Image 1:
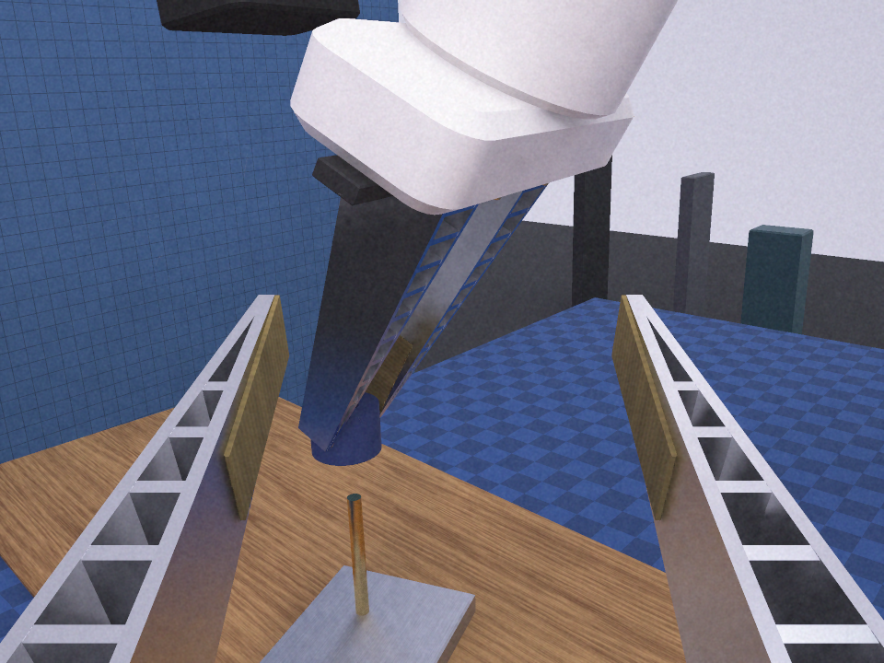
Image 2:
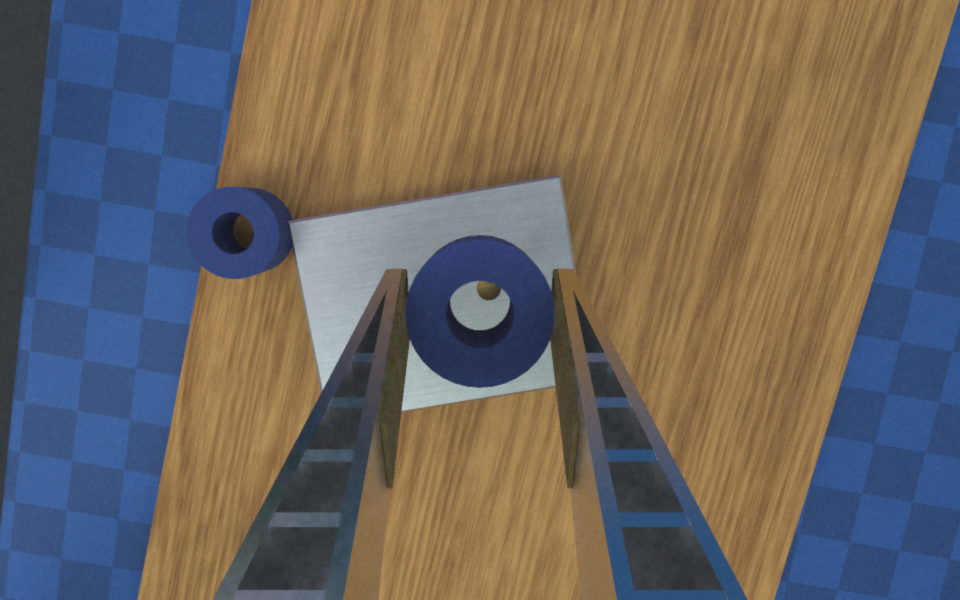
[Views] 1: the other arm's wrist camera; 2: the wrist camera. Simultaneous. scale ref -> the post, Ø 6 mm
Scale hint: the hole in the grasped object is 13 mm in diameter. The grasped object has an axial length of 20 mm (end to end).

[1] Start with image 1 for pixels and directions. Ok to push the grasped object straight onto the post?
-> Yes. It's lined up and straight, so slide it straight on.
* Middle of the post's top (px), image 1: [354, 497]
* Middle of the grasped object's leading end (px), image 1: [347, 449]
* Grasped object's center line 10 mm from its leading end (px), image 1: [345, 427]
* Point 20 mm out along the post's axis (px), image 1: [350, 454]
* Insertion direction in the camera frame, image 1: [0.03, 0.95, 0.30]
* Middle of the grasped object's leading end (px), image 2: [479, 300]
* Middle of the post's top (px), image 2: [488, 288]
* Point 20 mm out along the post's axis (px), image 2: [489, 298]
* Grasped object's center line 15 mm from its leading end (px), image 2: [479, 310]
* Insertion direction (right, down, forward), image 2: [0.00, -0.13, 0.99]
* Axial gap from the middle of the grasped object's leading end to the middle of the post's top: 23.2 mm
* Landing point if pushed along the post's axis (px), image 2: [479, 288]
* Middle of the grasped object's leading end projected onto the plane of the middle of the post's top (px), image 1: [350, 499]
